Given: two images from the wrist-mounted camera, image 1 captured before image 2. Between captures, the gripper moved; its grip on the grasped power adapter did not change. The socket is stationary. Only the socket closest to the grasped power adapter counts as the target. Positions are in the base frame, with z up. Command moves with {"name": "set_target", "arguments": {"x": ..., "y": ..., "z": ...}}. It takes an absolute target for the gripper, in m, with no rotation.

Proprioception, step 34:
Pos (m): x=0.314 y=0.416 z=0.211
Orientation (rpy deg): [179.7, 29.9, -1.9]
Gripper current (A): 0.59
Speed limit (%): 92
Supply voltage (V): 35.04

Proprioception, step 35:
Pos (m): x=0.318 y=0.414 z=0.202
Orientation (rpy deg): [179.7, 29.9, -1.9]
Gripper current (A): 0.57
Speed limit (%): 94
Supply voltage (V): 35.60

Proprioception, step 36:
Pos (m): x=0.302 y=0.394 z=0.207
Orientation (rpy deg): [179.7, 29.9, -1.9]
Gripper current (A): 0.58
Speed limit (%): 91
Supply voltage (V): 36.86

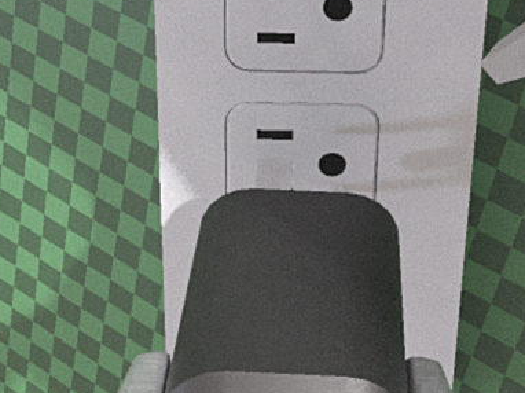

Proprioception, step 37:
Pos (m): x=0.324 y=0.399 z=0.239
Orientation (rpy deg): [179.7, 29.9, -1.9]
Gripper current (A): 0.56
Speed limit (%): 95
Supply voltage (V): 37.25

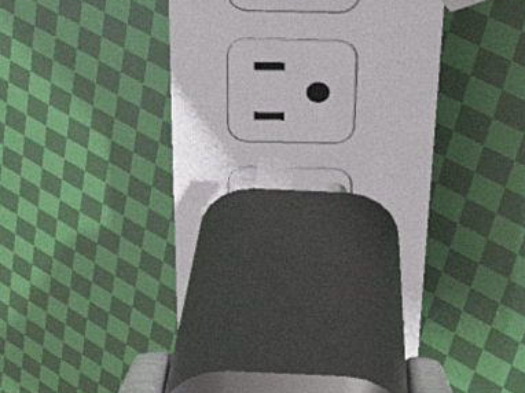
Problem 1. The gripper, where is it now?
x=0.324 y=0.399 z=0.239
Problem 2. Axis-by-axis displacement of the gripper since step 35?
x=0.006 y=-0.015 z=0.037
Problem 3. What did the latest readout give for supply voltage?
37.25 V
